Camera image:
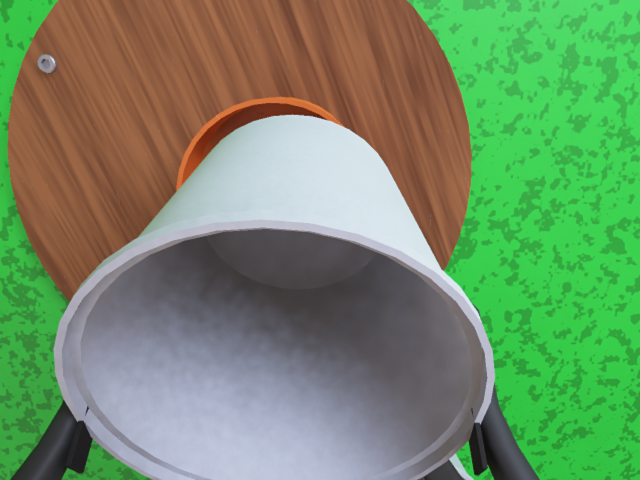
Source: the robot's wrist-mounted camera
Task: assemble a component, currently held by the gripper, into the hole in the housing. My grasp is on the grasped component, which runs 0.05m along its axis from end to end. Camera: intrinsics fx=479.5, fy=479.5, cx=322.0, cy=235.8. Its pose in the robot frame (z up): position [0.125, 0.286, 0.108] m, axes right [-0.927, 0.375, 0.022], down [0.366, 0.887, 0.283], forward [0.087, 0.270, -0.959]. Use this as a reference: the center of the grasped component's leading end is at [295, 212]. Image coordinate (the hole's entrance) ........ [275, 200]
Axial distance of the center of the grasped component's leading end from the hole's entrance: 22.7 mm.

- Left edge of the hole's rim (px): [181, 200]
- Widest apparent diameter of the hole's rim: 189 px
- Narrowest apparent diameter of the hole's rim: 182 px
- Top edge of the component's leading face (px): [291, 115]
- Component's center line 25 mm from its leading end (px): [288, 283]
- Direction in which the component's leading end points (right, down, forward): [0.01, -0.56, 0.83]
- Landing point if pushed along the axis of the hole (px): [298, 192]
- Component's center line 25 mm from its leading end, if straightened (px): [291, 246]
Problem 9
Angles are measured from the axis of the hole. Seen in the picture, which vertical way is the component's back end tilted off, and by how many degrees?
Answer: Down, 18°
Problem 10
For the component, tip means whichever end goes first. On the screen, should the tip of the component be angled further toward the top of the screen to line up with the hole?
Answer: No
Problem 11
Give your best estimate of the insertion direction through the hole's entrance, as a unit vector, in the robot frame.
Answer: [0.00, 0.00, -1.00]
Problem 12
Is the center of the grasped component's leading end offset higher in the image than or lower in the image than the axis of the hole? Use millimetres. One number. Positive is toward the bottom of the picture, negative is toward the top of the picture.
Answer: -2.0
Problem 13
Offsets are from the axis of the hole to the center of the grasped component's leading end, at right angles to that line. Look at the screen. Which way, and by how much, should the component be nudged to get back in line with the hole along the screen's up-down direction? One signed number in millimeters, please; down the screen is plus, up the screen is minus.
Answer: +2.0 mm
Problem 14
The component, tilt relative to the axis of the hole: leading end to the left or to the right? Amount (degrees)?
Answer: Right, 1°
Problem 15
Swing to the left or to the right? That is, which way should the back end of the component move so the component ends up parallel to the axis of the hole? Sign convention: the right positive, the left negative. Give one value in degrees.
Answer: +1
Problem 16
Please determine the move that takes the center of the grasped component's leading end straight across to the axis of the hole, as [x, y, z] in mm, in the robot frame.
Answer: [6.4, -0.5, 0.0]
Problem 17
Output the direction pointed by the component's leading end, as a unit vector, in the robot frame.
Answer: [-0.14, -0.27, -0.95]
